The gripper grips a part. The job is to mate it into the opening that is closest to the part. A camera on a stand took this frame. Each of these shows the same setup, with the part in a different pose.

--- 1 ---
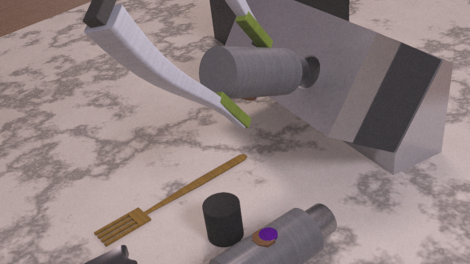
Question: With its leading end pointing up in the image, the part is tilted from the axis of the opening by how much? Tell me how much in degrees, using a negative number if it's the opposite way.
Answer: +11

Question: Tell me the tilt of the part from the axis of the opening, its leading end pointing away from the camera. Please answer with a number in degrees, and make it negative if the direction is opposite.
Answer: +15

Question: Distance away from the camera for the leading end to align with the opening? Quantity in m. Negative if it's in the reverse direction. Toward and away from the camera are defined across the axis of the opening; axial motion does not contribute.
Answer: -0.0035
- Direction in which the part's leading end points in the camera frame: [0.68, -0.10, 0.73]
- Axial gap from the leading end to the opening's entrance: 0.0052 m

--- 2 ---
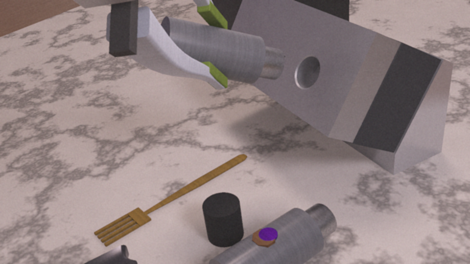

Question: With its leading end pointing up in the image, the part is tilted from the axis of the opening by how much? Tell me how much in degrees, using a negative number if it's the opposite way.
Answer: +6

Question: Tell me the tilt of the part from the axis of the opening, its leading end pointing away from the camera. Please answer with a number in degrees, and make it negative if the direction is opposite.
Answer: -11

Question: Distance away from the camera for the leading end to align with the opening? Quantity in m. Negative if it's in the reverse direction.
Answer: -0.0024
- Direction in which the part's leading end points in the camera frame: [0.91, 0.12, 0.40]
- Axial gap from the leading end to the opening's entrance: 0.0261 m

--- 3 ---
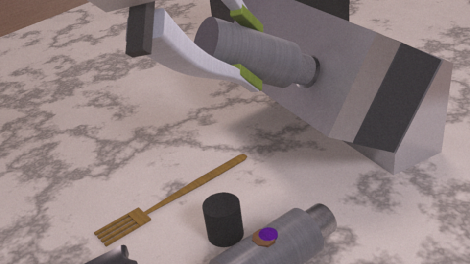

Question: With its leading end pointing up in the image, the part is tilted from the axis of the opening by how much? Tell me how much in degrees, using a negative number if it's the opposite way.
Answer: +2

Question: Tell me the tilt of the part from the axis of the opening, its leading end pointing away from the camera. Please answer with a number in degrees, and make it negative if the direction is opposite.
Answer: -3

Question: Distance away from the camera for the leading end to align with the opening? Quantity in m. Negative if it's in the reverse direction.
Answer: +0.0033
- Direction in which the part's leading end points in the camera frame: [0.84, 0.15, 0.53]
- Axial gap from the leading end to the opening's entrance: 0.0043 m

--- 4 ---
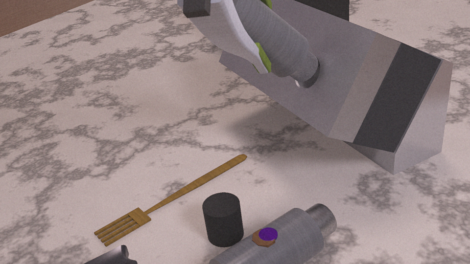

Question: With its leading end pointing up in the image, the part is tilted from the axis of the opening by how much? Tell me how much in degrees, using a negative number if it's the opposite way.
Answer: -15

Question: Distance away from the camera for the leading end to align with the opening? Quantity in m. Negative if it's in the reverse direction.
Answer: +0.0036
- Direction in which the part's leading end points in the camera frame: [0.71, 0.41, 0.57]
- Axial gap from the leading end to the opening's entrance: 0.0047 m

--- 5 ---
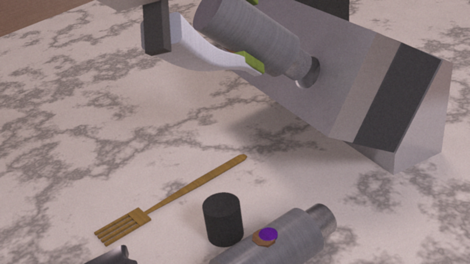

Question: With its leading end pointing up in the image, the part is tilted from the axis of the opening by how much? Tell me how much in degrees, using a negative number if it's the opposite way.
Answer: -12

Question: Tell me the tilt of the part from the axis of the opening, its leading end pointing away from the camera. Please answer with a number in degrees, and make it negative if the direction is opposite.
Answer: -7

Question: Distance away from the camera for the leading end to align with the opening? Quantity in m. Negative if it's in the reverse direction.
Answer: +0.0024
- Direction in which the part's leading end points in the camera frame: [0.77, 0.39, 0.51]
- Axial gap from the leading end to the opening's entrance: 0.0088 m

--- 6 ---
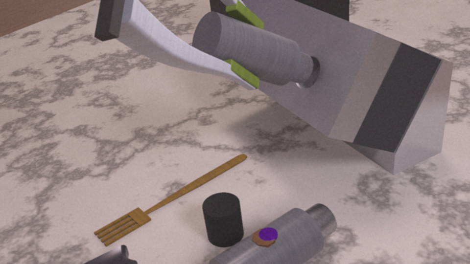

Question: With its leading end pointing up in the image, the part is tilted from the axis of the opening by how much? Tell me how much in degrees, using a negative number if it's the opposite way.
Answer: 0

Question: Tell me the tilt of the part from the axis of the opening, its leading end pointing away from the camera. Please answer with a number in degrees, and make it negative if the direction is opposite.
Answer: 0

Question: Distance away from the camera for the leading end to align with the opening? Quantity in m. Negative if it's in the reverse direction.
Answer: +0.0018
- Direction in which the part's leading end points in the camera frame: [0.80, 0.16, 0.58]
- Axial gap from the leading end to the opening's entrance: 0.0065 m

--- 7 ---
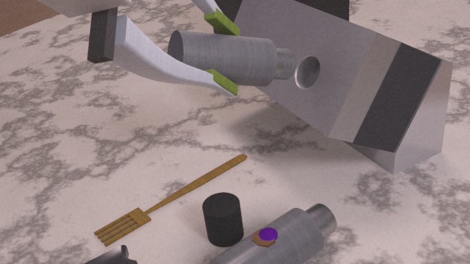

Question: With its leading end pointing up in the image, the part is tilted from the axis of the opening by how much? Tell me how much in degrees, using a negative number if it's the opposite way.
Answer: +12

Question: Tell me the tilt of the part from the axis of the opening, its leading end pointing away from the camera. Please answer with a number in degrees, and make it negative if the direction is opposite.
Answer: -8

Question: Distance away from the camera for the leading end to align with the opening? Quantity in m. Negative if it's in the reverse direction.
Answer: 0.0000
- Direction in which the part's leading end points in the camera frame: [0.90, 0.00, 0.43]
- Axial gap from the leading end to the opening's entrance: 0.0192 m

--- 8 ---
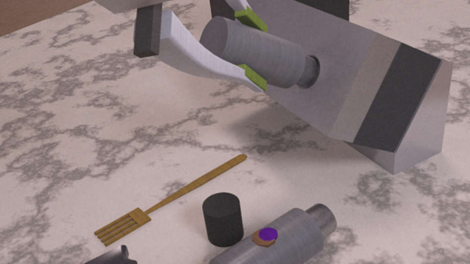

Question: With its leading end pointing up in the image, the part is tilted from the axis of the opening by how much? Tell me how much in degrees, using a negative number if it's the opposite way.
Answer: 0

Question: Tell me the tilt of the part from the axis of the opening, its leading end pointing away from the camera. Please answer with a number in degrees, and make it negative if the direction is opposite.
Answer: 0

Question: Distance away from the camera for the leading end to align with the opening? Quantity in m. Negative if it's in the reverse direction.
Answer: 0.0000
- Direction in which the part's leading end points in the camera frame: [0.80, 0.16, 0.58]
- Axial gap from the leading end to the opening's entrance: 0.0002 m
